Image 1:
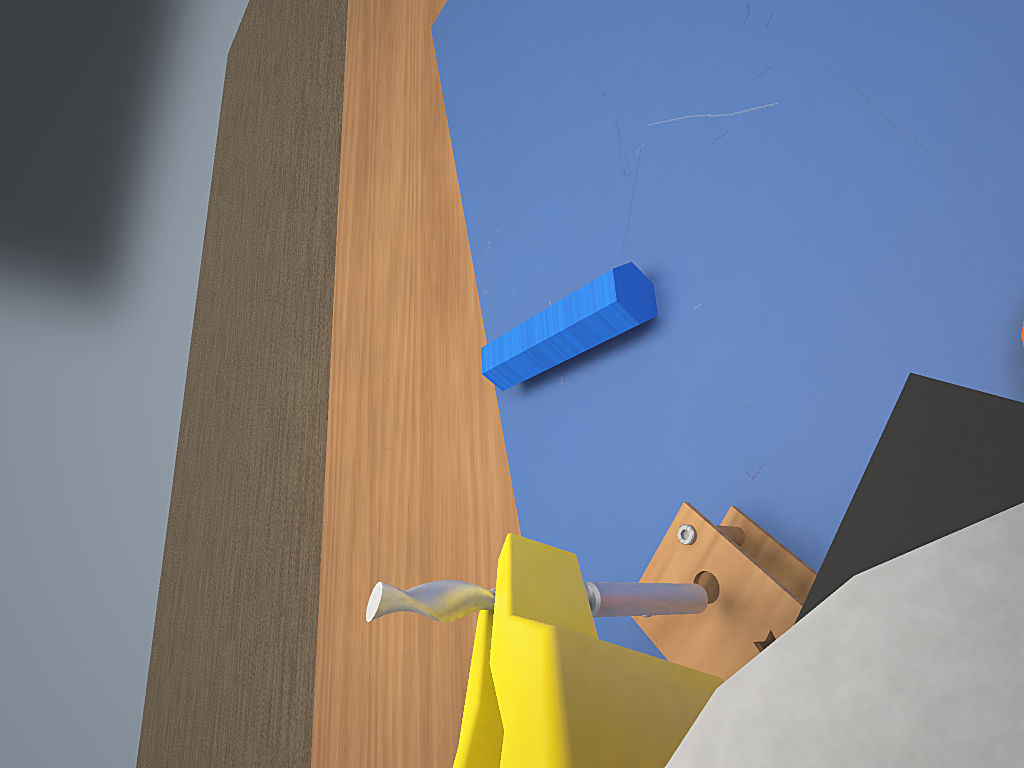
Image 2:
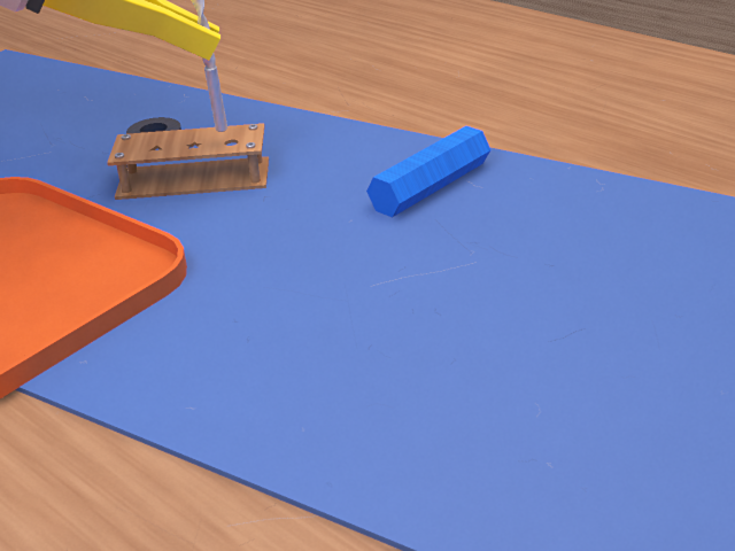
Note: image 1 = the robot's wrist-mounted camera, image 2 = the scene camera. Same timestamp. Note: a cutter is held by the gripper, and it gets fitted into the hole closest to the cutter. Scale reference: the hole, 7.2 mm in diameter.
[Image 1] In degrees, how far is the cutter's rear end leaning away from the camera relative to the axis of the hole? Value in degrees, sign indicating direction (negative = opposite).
-3

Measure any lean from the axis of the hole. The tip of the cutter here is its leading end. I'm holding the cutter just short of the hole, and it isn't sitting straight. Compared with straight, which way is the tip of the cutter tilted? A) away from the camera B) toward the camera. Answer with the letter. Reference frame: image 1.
A

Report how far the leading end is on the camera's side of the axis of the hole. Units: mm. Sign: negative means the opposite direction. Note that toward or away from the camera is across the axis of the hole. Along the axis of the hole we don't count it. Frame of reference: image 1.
3.0

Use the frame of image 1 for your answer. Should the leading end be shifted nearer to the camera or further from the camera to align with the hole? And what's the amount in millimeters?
Further, 3.0 mm

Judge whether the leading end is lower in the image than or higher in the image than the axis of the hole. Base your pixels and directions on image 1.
Lower

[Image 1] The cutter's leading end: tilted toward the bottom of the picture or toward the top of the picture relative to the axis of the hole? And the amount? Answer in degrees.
Down, 2°

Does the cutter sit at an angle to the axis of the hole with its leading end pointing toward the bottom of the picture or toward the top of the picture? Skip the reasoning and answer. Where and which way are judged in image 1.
Down

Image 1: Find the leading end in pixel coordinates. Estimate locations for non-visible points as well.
(697, 598)

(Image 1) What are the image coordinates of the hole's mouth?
(706, 587)

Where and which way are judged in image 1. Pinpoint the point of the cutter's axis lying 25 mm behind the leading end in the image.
(621, 599)

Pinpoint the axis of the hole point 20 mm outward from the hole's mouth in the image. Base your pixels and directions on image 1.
(647, 590)

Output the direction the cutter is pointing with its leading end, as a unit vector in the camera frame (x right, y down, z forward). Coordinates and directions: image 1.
[0.75, 0.21, 0.62]

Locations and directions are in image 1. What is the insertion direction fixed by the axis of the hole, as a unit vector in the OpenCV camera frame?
[0.79, 0.16, 0.59]

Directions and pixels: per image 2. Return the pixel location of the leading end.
(221, 129)

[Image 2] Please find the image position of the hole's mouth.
(231, 142)

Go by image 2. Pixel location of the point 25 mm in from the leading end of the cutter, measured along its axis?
(213, 85)

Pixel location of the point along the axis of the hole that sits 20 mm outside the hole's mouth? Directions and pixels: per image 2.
(226, 106)

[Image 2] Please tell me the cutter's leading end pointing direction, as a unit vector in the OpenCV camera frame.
[0.09, 0.81, 0.58]

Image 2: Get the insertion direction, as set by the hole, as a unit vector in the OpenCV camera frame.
[0.07, 0.85, 0.53]

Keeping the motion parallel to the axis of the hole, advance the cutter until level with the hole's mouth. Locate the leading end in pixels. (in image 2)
(224, 143)

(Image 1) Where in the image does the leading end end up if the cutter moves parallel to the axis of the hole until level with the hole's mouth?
(718, 597)
